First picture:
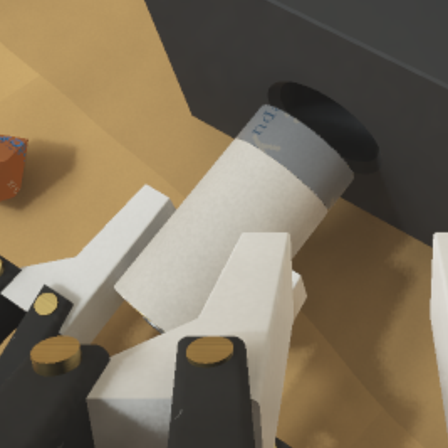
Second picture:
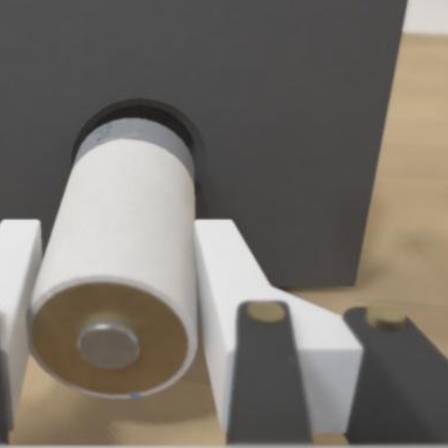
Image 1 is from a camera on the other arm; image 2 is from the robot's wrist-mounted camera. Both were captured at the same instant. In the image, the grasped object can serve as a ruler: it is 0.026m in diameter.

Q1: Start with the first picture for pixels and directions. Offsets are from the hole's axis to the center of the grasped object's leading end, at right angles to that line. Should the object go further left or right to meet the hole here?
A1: right
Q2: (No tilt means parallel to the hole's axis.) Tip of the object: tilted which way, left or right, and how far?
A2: 2° to the right
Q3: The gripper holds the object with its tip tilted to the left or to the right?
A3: The tip is tilted to the right.
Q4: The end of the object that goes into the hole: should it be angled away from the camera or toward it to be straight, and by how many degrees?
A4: Away from the camera, 10°
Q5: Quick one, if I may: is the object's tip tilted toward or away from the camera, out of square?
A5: Toward
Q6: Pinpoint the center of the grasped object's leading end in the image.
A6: (308, 142)
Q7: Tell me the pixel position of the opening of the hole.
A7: (324, 129)
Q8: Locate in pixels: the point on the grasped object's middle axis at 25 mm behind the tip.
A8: (238, 230)
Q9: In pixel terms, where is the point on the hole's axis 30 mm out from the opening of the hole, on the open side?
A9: (247, 235)
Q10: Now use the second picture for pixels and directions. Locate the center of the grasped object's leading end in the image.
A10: (134, 171)
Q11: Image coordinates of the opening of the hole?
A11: (138, 164)
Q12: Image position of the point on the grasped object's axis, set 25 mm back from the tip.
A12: (124, 240)
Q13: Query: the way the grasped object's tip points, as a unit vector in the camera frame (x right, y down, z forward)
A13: [0.10, -0.53, 0.84]
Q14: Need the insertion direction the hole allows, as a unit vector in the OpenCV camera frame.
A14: [0.00, -0.40, 0.92]
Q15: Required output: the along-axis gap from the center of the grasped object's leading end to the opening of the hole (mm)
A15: 4.6
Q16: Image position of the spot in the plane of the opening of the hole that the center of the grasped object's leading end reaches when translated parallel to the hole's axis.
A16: (133, 164)
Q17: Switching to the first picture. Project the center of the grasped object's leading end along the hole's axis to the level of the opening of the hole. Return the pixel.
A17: (319, 127)
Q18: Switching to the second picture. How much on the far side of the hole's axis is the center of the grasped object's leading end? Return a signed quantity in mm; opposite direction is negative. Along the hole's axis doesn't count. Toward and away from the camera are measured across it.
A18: -0.2
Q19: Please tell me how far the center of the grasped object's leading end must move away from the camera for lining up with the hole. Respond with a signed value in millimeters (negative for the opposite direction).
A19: 0.2
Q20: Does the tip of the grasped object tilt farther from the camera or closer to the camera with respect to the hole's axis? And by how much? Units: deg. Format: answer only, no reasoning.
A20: 8 deg closer
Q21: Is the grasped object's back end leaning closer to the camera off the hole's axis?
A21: No
